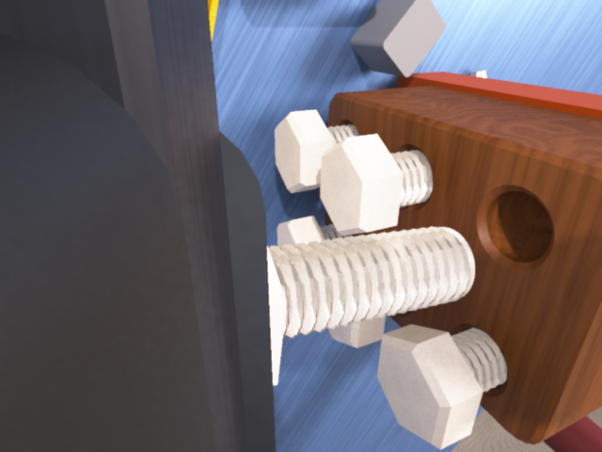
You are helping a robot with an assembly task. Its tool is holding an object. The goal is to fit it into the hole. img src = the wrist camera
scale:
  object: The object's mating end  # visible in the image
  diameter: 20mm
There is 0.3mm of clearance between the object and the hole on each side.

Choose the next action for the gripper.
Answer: Swing the object's back end 4.9 degrees down in the image and 4.4 degrees away from the camera, pivoting on its leading end. Move the object 4.2 mm up in the image and 2.5 mm towards the camera. Then slide it straight in.
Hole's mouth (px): [511, 228]
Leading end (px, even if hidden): [446, 263]
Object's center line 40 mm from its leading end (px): [312, 286]
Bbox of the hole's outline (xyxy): [482, 192, 546, 264]
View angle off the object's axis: 45.4 degrees
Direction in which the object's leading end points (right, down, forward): [0.90, -0.09, 0.44]
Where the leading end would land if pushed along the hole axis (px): [509, 244]
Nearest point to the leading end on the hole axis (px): [447, 245]
